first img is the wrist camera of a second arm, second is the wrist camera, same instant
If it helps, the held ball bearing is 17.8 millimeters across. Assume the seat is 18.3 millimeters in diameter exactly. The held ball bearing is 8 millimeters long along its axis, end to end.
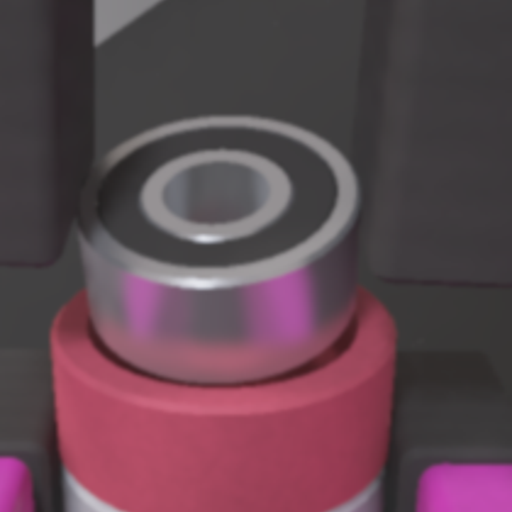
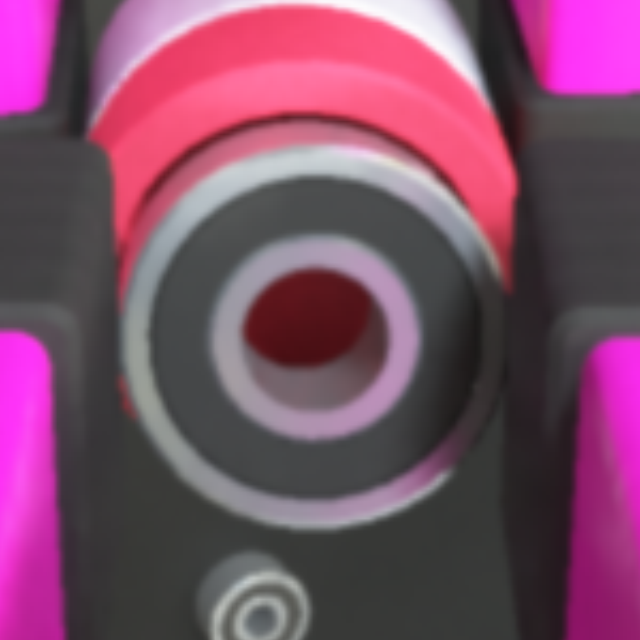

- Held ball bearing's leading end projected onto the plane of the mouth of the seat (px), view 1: (221, 321)
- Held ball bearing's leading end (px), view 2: (301, 302)
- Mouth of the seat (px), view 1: (221, 321)
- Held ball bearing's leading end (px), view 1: (221, 290)
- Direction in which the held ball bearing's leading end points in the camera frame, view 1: [0.12, 0.72, 0.68]
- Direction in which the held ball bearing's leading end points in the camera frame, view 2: [0.03, -0.15, 0.99]
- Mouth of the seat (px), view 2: (299, 281)
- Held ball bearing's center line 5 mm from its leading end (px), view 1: (217, 230)
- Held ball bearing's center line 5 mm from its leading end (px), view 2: (309, 325)
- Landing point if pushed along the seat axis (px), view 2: (299, 281)
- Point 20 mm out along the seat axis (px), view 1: (220, 25)
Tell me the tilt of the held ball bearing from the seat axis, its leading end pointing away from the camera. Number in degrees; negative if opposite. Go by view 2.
+14
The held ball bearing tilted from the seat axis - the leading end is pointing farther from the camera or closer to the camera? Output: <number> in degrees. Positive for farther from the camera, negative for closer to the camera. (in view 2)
+14
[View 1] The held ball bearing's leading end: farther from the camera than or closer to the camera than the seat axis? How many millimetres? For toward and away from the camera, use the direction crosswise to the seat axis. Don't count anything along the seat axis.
0.0 mm
